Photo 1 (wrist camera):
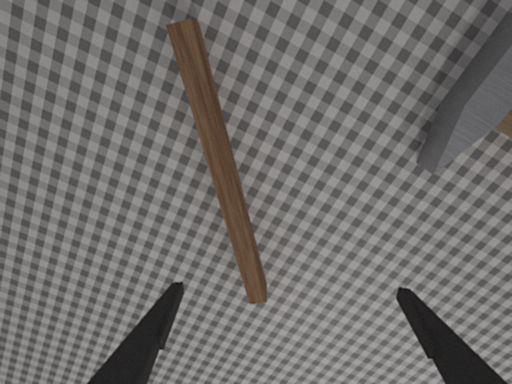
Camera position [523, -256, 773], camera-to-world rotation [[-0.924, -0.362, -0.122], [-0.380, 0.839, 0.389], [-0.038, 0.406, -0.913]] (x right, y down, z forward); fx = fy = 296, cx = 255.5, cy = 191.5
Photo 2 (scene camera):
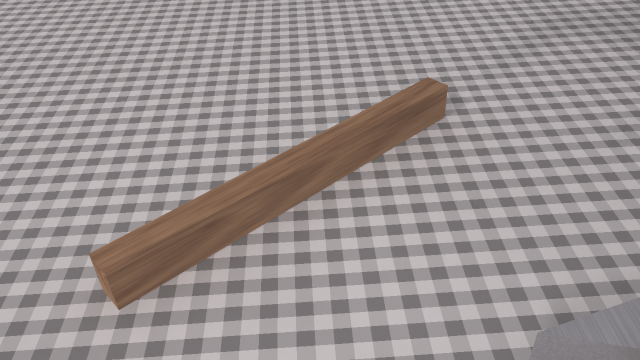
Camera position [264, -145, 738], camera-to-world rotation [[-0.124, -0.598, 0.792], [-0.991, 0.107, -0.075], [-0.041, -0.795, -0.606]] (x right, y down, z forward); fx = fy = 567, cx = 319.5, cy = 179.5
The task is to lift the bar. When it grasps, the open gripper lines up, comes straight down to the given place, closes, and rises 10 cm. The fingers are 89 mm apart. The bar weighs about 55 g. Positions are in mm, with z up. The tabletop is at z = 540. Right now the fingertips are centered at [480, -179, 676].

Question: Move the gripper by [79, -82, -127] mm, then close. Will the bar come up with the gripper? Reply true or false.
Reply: true

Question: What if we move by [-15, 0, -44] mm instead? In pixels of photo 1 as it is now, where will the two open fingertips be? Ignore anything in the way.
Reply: [230, 241] and [389, 244]

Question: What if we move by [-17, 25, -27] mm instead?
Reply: [213, 294] and [378, 299]
